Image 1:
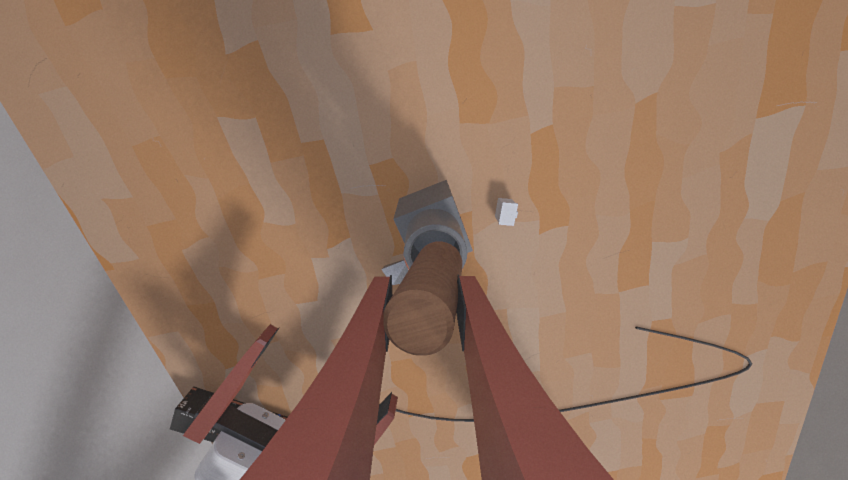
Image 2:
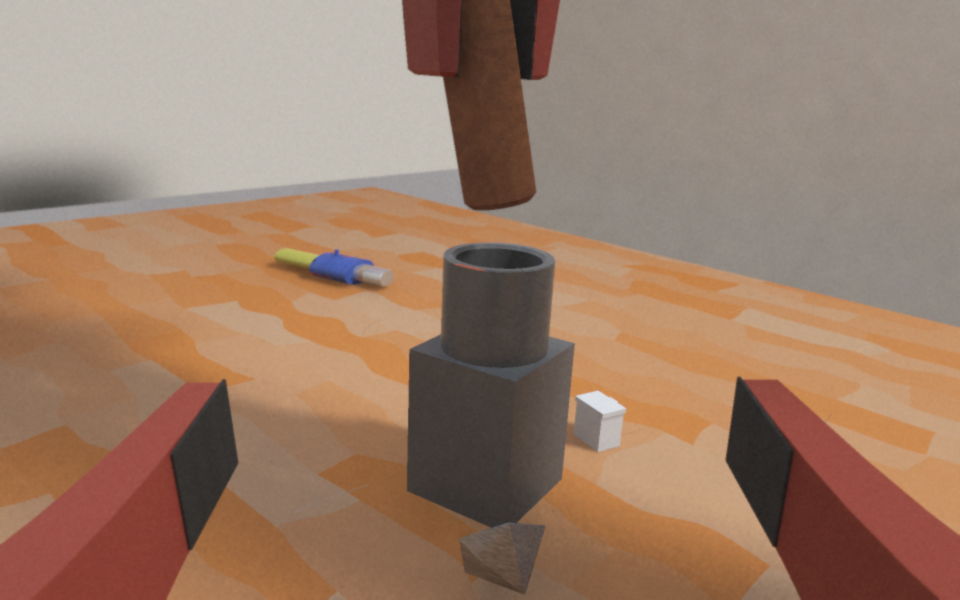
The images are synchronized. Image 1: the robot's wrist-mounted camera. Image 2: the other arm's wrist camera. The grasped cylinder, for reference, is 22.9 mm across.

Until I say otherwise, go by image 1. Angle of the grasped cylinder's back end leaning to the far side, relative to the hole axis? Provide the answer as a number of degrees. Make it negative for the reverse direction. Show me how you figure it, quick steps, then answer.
Tip at (440, 262)
50 mm back along its center line: (424, 304)
If it were straight, that would be at (446, 321)
The difference has a component of 17.5 px to the near side
At about 2.35 px/mm, that's 17.5 / 2.35 = 7.4 mm
Its back end leans asin(7.4 / 50) = 9° that way, so its tip points to the far side
Final answer: -9
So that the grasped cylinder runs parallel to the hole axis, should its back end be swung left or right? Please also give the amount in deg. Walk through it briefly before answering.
Tip at (440, 262)
50 mm back along its center line: (424, 304)
If it were straight, that would be at (446, 321)
The difference has a component of 19.9 px left
At about 2.77 px/mm, that's 19.9 / 2.77 = 7.2 mm
Its back end leans asin(7.2 / 50) = 8° that way, so its tip points right
Final answer: Right, 8°
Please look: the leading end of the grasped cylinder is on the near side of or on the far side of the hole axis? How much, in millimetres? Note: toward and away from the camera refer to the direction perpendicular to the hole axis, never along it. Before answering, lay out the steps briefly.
Image 1: tip at (440, 262), hole at (435, 254)
Image 2: tip at (501, 203), hole at (499, 255)
Let g be the gap along the axis, d the offset away from image 1's camera, and s the offset to the right in image 1
s ≈ 2.1 mm
In image 1 it looks 4.0 mm out along the axis: 0.41 g + 0.91 d - 0.01 s = 4.0
In image 2 it looks 16.3 mm out along the axis: 0.97 g - 0.18 d + 0.17 s = 16.3
Solving: g = 15.9 mm, d = -2.8 mm
Final answer: Near side, 2.8 mm
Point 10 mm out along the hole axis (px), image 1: (436, 262)
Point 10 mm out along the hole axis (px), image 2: (501, 224)
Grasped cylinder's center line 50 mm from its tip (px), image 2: (475, 35)
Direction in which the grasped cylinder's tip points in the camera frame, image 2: [0.16, 0.94, 0.29]
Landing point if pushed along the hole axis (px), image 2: (498, 252)
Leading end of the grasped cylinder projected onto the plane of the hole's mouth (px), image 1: (438, 249)
